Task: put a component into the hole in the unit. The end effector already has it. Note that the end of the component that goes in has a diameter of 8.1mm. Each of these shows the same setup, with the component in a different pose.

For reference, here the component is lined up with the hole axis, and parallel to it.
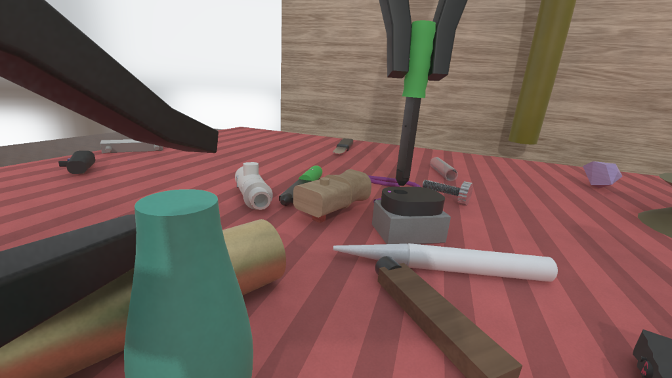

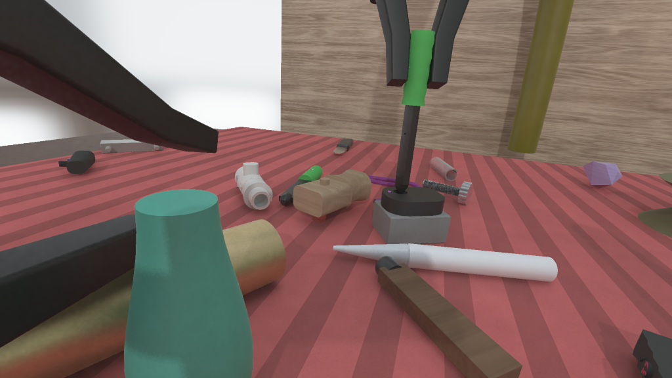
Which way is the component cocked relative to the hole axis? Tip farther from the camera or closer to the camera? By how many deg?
0 deg

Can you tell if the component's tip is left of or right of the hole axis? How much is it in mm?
Right, 0.1 mm

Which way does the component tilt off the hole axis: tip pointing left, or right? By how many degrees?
0 deg
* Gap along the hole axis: 0.2 mm

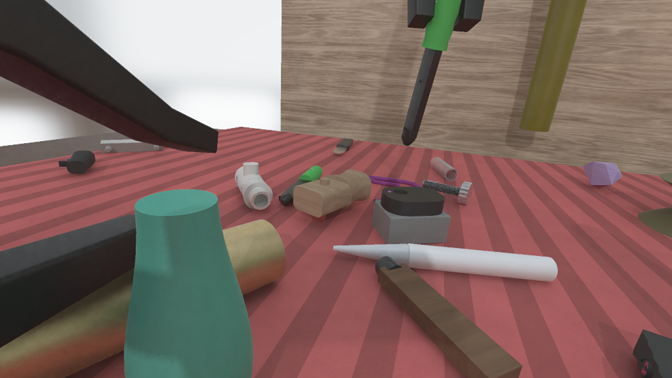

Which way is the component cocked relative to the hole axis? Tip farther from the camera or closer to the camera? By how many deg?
Farther, 10 deg

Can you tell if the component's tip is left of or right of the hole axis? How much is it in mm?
Left, 0.4 mm

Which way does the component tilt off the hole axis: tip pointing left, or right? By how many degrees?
Left, 8 deg
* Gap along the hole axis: 29.3 mm

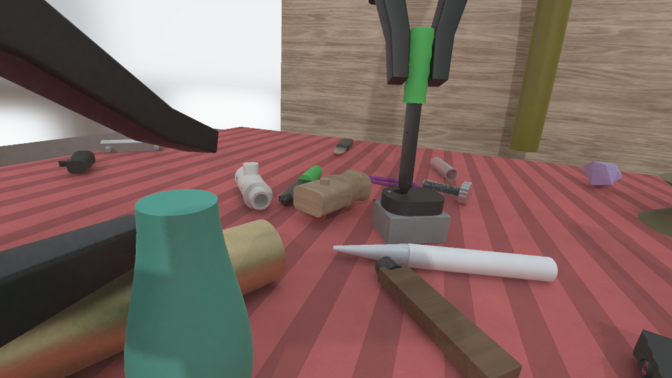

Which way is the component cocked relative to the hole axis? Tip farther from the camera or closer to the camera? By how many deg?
Closer, 2 deg

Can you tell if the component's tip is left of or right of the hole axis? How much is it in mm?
Right, 2.2 mm

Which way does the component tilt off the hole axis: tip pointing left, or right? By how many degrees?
Right, 2 deg
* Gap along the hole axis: 1.3 mm

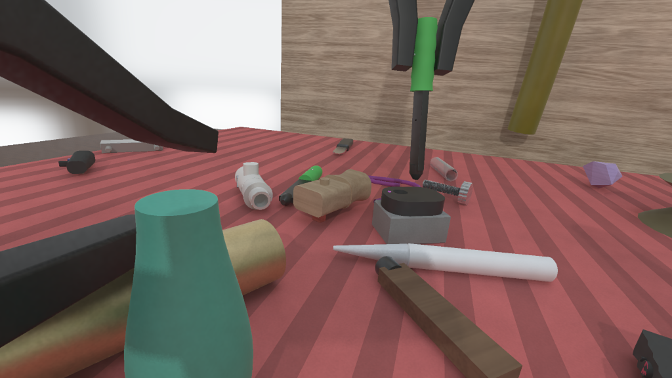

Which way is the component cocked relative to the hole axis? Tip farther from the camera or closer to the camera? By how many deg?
Closer, 5 deg

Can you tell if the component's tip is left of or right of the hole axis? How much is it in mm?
Right, 7.9 mm

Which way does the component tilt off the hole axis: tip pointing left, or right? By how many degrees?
Right, 5 deg
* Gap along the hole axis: 8.1 mm

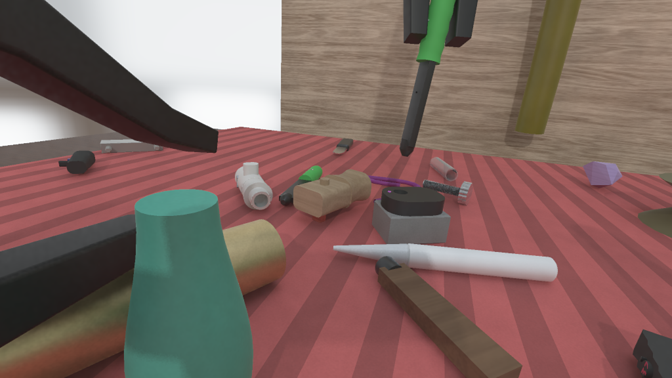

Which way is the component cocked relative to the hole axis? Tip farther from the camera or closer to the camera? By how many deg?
Closer, 6 deg

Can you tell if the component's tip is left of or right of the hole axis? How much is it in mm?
Left, 0.4 mm

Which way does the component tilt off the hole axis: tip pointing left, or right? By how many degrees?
Left, 6 deg
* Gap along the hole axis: 23.1 mm

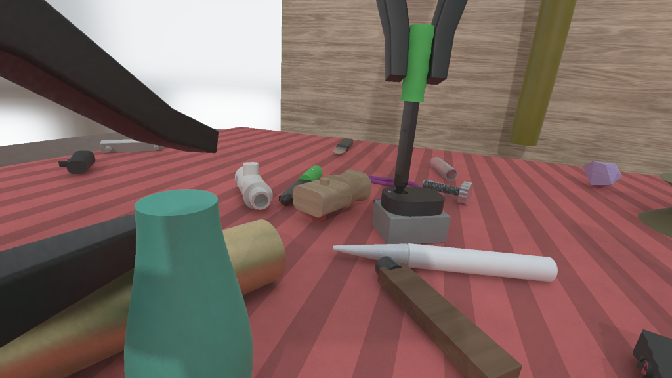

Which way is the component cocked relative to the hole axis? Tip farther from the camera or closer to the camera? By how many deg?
0 deg

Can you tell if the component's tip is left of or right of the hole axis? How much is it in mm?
Left, 0.6 mm

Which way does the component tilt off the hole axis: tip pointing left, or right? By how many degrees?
0 deg
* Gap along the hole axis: 2.2 mm

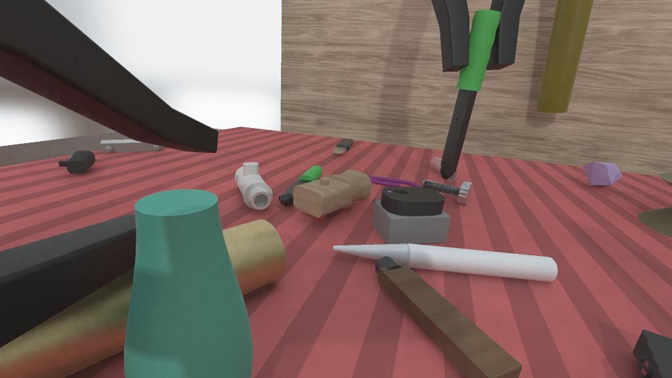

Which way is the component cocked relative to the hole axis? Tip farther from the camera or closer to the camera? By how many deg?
Farther, 2 deg

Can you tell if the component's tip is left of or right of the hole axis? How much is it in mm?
Right, 24.6 mm

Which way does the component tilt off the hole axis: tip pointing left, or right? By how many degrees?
Left, 3 deg
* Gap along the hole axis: 10.3 mm
